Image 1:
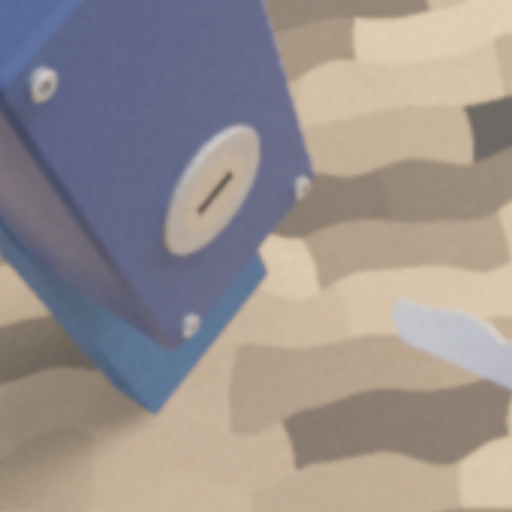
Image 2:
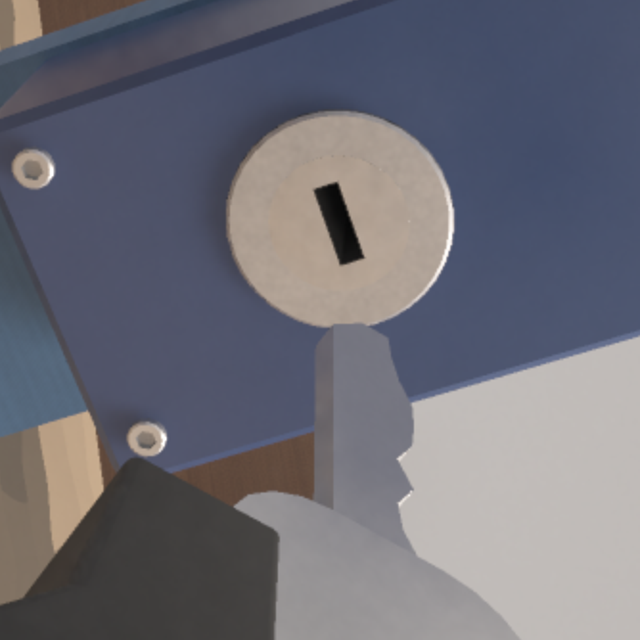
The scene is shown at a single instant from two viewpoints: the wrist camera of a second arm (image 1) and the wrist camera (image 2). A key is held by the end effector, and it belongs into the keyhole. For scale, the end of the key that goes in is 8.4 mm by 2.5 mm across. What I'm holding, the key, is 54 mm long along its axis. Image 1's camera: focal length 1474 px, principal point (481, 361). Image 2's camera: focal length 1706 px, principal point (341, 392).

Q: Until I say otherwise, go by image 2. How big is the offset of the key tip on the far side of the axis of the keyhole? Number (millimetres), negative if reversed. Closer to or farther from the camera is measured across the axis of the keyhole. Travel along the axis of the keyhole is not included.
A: -2

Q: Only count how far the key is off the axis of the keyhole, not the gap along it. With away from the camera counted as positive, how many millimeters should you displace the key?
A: 2 mm

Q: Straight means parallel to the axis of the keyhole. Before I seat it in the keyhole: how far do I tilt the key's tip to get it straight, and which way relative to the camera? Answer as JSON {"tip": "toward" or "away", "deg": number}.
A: {"tip": "away", "deg": 9}

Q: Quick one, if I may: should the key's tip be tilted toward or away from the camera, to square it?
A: Away

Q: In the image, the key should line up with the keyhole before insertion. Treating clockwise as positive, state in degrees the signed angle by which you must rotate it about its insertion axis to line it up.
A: +36°

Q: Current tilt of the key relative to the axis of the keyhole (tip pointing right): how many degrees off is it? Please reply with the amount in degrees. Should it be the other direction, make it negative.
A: -4

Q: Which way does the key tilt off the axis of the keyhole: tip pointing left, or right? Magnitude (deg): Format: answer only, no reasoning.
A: 4° left

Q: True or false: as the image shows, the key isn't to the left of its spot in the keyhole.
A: True

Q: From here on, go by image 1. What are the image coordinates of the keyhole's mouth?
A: (214, 193)

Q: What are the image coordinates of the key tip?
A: (396, 306)

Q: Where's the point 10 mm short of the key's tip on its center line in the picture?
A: (456, 332)

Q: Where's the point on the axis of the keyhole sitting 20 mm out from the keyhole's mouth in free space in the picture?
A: (315, 259)

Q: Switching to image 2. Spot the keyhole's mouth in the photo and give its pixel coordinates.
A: (339, 223)

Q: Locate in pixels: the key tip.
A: (366, 341)

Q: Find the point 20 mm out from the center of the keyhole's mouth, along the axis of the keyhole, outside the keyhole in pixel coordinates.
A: (328, 291)

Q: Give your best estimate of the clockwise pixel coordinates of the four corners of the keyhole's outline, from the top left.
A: (312, 189), (337, 181), (365, 258), (340, 265)

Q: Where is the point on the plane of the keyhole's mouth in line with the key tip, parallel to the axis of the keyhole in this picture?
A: (378, 209)

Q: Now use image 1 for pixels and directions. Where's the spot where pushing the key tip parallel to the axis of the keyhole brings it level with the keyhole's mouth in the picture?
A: (208, 182)

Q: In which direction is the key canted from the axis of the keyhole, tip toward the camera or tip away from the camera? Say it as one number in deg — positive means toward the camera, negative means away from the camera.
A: 3

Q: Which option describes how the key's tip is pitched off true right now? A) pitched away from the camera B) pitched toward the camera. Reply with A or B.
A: B

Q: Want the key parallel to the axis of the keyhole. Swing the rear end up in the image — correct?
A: No
